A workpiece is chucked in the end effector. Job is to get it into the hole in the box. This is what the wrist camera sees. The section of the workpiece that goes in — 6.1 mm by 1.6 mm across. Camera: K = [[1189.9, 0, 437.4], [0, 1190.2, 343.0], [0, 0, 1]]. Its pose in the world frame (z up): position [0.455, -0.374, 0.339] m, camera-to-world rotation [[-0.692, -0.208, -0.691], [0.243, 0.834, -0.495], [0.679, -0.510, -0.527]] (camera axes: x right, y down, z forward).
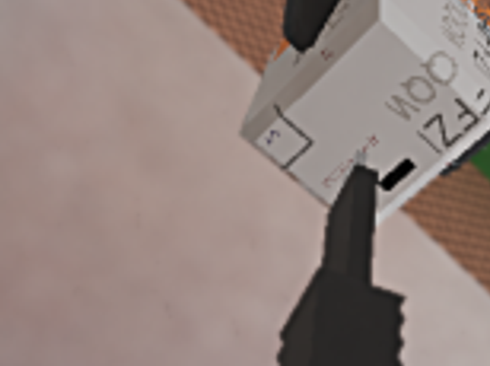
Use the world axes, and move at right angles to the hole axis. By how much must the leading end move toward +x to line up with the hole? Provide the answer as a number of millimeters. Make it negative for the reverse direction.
-7.3
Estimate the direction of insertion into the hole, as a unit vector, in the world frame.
[-0.46, -0.89, -0.05]
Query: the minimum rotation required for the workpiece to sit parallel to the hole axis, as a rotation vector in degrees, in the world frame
[4, -2, -9]
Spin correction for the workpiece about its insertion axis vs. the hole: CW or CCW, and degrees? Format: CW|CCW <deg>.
CW 18
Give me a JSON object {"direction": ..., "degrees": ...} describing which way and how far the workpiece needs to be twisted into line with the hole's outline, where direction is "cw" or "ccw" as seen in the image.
{"direction": "cw", "degrees": 18}
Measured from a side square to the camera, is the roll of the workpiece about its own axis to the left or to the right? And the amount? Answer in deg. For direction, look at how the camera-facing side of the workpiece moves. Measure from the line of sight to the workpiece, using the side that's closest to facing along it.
19° right
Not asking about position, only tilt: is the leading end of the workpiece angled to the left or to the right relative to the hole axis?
Left
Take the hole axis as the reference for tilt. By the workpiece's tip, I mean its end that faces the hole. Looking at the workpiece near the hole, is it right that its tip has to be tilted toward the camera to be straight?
No
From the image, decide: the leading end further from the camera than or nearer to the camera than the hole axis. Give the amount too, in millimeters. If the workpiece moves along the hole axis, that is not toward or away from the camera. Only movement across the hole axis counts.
5.4 mm nearer
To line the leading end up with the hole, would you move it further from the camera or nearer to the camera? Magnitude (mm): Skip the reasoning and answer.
5.4 mm further
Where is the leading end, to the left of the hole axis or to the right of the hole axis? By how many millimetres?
6.4 mm left
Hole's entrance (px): (397, 175)
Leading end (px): (354, 165)
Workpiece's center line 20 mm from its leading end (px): (346, 263)
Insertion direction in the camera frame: [0.07, -0.62, 0.78]
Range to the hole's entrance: 18.2 cm
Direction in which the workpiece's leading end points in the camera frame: [0.01, -0.75, 0.67]
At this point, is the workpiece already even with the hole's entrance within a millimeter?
No
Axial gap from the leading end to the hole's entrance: 9.1 mm
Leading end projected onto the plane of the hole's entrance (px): (362, 134)
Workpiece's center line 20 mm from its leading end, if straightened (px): (334, 243)
